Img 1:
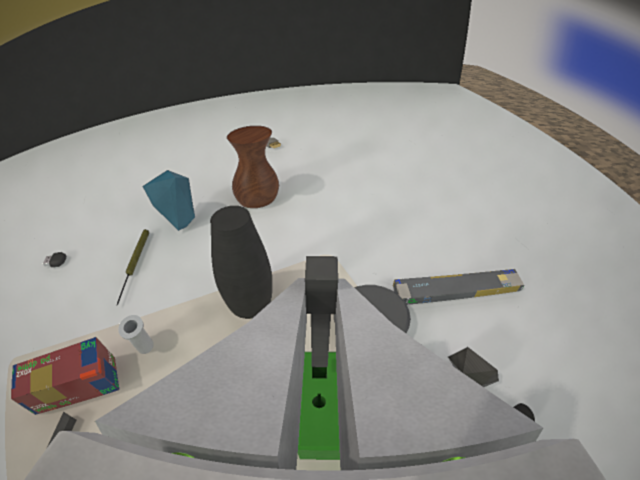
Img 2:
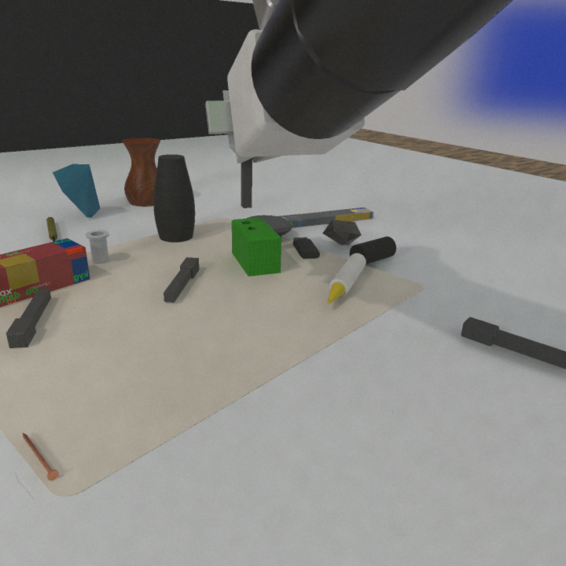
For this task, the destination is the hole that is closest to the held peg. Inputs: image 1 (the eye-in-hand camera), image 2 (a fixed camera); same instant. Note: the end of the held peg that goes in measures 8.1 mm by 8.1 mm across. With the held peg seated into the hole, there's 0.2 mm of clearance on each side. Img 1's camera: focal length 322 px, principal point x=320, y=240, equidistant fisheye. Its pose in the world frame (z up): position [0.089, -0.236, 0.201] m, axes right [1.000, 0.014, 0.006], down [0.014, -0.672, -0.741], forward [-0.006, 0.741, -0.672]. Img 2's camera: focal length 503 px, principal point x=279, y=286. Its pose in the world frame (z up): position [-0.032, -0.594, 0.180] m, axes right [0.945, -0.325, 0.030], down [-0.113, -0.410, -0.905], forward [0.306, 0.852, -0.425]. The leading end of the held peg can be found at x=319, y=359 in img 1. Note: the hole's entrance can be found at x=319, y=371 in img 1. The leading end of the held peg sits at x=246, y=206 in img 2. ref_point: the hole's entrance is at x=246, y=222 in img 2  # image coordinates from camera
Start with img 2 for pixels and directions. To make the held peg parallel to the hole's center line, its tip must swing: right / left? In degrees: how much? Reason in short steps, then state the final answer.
Tip at x=246, y=206
30 mm back along its center line: x=246, y=174
If it were straight, that would be at x=246, y=174
The difference has a component of 0.1 px right
At about 1.12 px/mm, that's 0.1 / 1.12 = 0.1 mm
Its back end leans asin(0.1 / 30) = 0° that way
Answer: 0°
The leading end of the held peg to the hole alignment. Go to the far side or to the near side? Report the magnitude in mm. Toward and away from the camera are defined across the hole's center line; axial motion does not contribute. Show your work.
Img 2: tip at x=246, y=206, hole at x=246, y=222
Img 1: tip at x=319, y=359, hole at x=319, y=371
Let g be the gap along the axis, d the offset away from img 2's camera, and s the offset to the right in img 2
s ≈ 0.0 mm
In img 2 it looks 14.2 mm out along the axis: 0.95 g + 0.31 d = 14.2
In img 1 it looks 6.1 mm out along the axis: 0.41 g + 0.88 d - 0.25 s = 6.1
Solving: g = 15.0 mm, d = 0.0 mm
Answer: 0.0 mm
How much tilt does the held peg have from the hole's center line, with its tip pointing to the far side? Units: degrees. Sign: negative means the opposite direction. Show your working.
If it were straight, the held peg would be seen about 74° from end-on
It's seen about 74° from end-on
Its back end leans 74 - 74 = 0°
Answer: 0
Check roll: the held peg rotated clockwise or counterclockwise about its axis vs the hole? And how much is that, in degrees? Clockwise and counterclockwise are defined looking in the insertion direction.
0°
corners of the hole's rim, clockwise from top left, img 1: x=312, y=364, x=327, y=364, x=327, y=378, x=311, y=378
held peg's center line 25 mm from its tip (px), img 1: x=320, y=335
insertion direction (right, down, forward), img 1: [-0.01, 0.74, 0.67]
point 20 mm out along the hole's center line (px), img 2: x=246, y=201
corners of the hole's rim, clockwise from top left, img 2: x=240, y=221, x=249, y=220, x=252, y=223, x=243, y=224
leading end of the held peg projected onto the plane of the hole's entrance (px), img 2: x=246, y=222
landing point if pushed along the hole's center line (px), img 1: x=319, y=371
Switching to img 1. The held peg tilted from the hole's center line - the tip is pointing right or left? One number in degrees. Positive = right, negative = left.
0
